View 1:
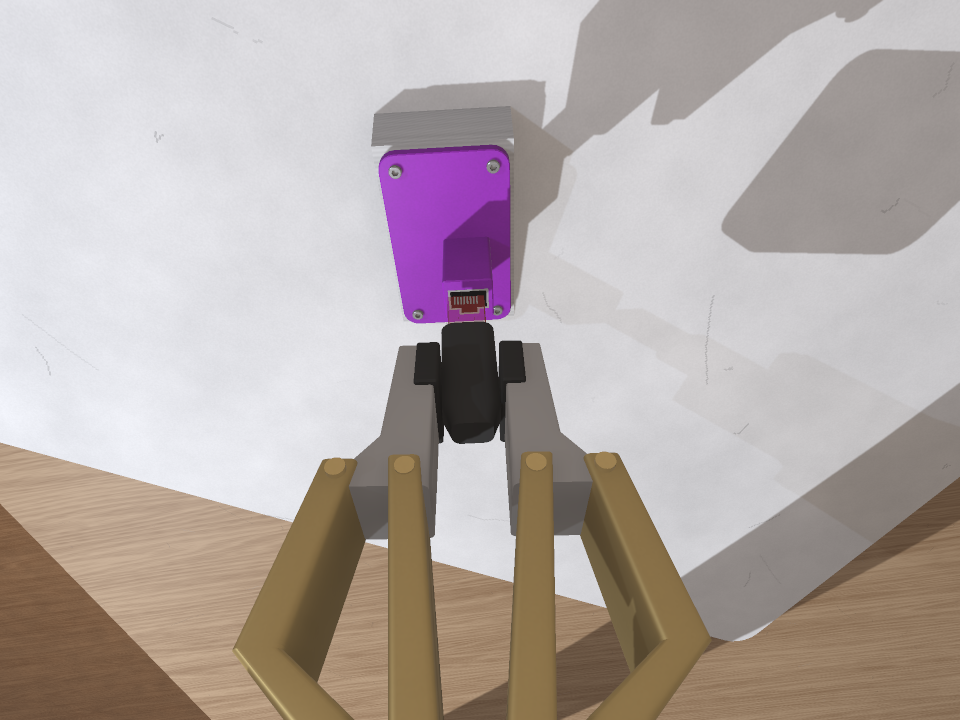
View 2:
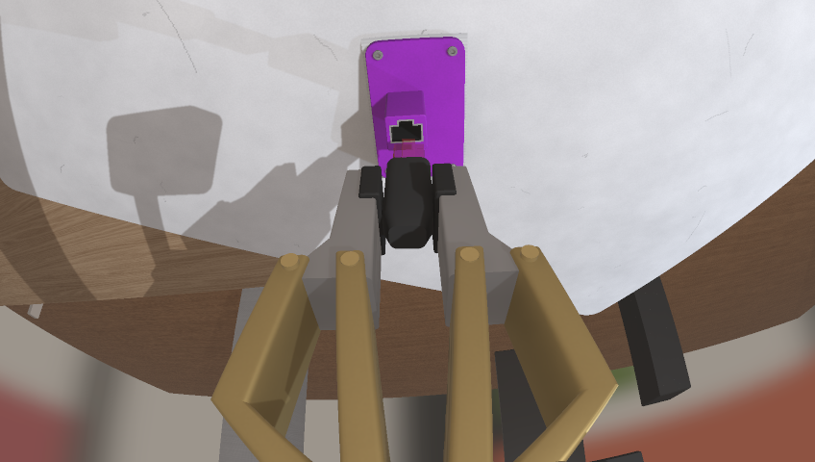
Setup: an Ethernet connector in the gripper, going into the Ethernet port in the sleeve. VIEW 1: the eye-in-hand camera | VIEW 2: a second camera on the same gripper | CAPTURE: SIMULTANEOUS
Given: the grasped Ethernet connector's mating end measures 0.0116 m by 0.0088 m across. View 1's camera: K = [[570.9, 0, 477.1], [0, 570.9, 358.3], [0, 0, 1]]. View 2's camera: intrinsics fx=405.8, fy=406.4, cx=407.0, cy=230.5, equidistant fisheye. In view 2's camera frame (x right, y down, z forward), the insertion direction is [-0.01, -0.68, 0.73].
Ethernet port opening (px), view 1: [468, 299]

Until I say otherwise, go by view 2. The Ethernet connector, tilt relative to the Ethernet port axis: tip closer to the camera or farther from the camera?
farther
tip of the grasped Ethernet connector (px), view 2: [409, 150]
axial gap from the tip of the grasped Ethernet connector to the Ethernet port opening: 6.9 mm
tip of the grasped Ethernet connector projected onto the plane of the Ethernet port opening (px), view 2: [408, 142]
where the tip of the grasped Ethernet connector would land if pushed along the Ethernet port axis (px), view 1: [465, 290]
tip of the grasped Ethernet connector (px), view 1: [465, 303]

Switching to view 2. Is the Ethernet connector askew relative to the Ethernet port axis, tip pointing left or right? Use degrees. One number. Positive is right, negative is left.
1
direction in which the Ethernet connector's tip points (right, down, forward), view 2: [0.01, -0.66, 0.75]

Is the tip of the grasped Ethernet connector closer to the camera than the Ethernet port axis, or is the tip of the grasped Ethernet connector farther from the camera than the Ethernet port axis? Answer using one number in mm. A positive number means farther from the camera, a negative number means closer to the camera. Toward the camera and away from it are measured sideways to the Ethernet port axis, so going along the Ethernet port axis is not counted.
4.0

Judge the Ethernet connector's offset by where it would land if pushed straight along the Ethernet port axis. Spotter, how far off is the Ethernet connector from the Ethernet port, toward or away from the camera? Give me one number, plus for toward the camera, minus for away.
-4.0 mm
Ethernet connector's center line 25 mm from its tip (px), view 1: [468, 360]
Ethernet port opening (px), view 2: [406, 133]
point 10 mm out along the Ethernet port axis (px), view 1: [469, 319]
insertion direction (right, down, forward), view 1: [-0.03, -0.71, 0.70]
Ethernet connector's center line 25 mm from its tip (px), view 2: [408, 187]
